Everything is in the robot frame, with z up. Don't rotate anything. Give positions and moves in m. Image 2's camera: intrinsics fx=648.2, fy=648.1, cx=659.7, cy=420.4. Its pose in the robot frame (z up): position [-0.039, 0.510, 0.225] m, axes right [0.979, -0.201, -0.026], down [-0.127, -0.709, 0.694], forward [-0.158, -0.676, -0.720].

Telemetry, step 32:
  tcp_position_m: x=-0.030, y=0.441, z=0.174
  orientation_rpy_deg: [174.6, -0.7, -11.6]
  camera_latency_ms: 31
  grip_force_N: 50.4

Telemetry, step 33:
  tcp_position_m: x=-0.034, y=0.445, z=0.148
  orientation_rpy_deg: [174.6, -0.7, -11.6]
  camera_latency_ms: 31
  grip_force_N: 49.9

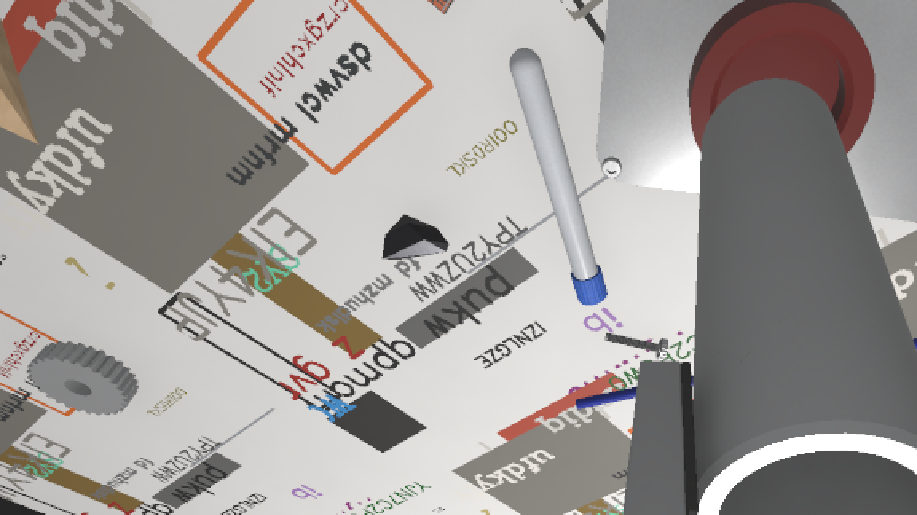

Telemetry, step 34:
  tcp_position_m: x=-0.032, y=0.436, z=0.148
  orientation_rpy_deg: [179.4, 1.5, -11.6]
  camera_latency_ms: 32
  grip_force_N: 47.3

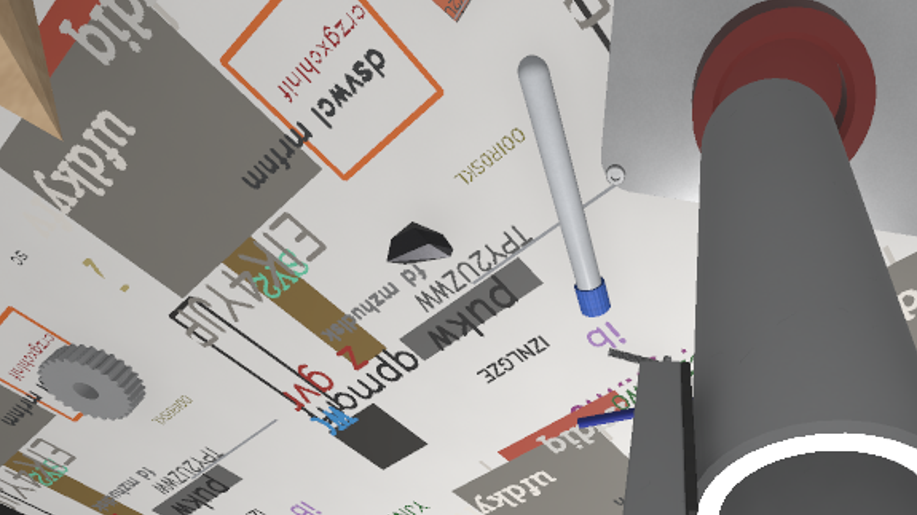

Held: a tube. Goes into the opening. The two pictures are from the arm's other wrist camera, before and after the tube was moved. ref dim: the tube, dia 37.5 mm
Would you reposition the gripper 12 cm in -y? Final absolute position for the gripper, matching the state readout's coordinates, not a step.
x=-0.032, y=0.316, z=0.148
